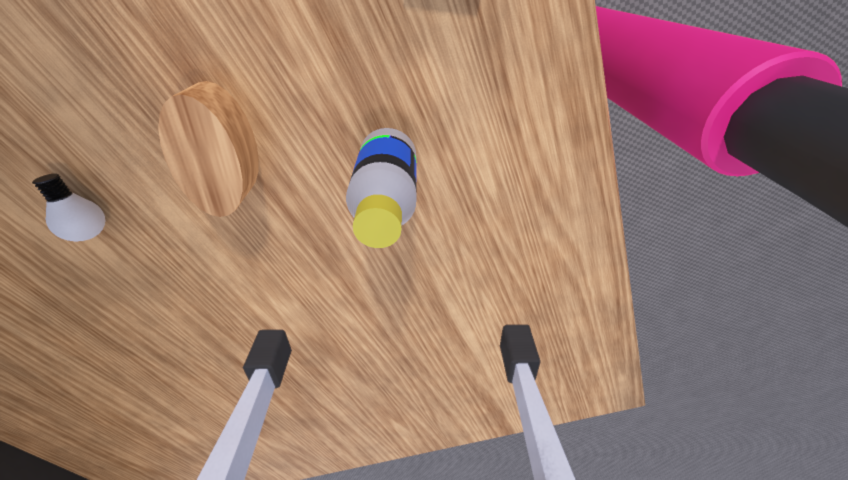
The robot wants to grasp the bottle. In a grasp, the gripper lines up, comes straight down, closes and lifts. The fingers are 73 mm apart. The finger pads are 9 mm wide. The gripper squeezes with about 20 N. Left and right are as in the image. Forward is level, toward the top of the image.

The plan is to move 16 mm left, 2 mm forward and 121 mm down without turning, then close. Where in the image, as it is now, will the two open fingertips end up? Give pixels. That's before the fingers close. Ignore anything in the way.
(316, 177) and (437, 174)

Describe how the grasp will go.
It slips out as the fingers close.
